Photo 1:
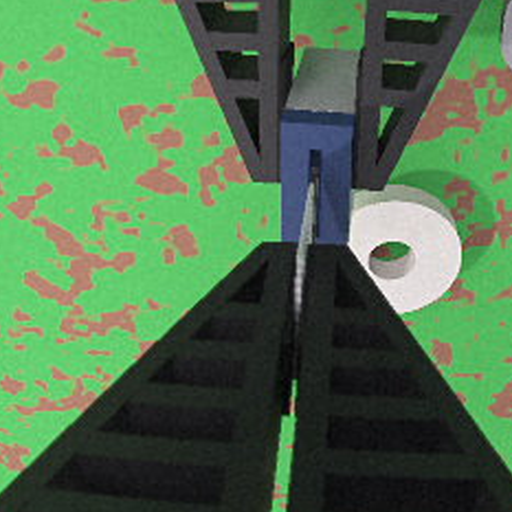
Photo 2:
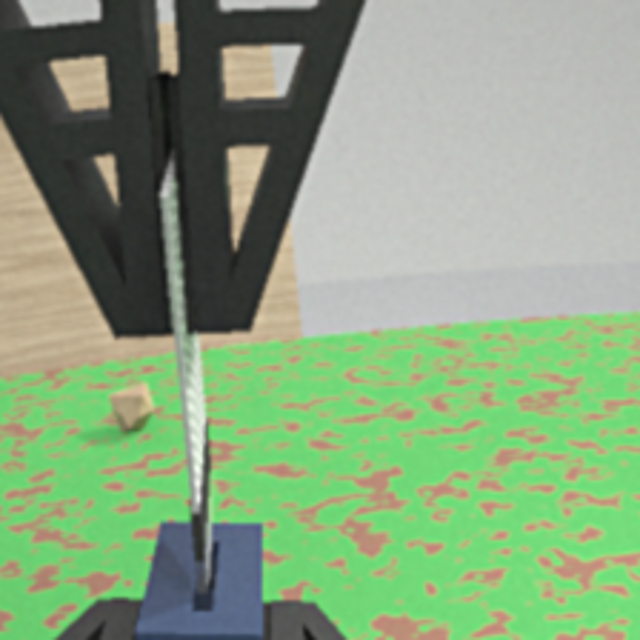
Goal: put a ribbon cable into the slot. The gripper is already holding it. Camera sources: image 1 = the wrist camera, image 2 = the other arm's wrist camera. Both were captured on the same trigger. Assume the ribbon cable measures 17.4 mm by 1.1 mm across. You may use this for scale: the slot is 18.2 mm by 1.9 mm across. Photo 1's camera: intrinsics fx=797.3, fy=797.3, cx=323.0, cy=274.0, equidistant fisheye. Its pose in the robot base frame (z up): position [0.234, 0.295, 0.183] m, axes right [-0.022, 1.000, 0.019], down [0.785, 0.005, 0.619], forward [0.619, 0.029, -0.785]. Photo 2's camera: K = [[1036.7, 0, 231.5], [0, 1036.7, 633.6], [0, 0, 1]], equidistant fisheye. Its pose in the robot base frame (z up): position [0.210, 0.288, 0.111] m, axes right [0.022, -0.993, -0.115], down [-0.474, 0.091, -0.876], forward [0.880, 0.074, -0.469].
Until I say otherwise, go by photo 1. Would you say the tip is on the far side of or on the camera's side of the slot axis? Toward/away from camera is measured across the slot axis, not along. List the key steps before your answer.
Photo 1: tip at [313, 214], slot at [314, 195]
Photo 2: tip at [206, 539], slot at [205, 571]
Let g be the gap along the axis, d the offset away from photo 1's camera, and s the offset to the right in photo 1
s ≈ 0.4 mm
In photo 1 it looks 3.3 mm out along the axis: 0.55 g + 0.83 d = 3.3
In photo 2 it looks 3.5 mm out along the axis: 0.91 g + 0.41 d + 0.08 s = 3.5
Solving: g = 2.9 mm, d = 2.1 mm
So: Far side

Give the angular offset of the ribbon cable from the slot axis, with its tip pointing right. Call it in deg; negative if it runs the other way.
-1

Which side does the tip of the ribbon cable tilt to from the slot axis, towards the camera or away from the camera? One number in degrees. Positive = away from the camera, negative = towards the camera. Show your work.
Tip at [313, 214]
30 mm back along its center line: [302, 285]
If it were straight, that would be at [289, 331]
The difference has a component of 42.7 px towards the camera
At about 5.27 px/mm, that's 42.7 / 5.27 = 8.1 mm
Its rear end leans asin(8.1 / 30) = 16° that way, so its tip points away from the camera
So: 16

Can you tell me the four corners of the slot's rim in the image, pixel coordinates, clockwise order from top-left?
[310, 150], [321, 151], [319, 238], [308, 237]

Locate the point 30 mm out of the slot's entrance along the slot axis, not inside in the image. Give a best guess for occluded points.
[291, 307]

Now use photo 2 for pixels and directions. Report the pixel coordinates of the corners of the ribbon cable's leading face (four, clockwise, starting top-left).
[204, 492], [213, 492], [208, 592], [197, 592]

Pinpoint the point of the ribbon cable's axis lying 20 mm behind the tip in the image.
[191, 375]

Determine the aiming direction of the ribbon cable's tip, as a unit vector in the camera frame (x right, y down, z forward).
[0.06, 0.73, 0.68]

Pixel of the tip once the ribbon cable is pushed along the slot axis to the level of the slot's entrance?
[206, 563]

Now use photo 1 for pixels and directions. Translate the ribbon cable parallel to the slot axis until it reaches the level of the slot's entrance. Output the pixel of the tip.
[314, 205]
